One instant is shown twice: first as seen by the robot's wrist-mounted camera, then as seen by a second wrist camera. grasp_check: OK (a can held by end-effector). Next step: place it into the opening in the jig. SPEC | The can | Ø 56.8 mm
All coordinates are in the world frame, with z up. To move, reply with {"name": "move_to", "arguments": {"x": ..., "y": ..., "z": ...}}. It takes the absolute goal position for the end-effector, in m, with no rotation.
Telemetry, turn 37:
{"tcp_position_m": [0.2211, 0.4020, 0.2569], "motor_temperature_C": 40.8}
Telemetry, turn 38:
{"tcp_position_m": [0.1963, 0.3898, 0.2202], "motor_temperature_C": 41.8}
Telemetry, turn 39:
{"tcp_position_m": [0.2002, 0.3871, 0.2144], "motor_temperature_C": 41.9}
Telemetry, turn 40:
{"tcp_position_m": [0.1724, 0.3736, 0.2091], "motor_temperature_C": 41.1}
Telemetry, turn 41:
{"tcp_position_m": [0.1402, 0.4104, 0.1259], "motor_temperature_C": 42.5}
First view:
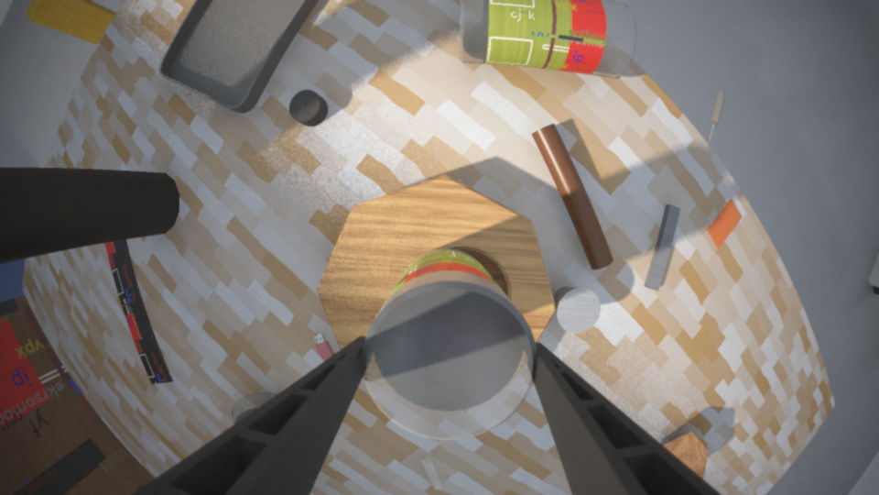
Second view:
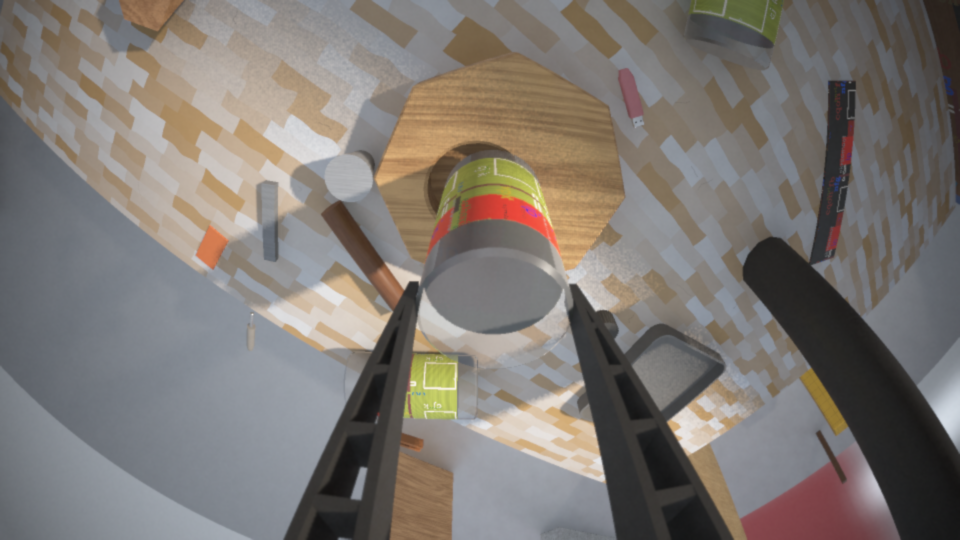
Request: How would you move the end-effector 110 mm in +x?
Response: {"name": "move_to", "arguments": {"x": 0.2502, "y": 0.4104, "z": 0.1259}}

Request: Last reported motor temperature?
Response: 42.5 C

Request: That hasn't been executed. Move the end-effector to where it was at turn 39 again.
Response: {"name": "move_to", "arguments": {"x": 0.2002, "y": 0.3871, "z": 0.2144}}
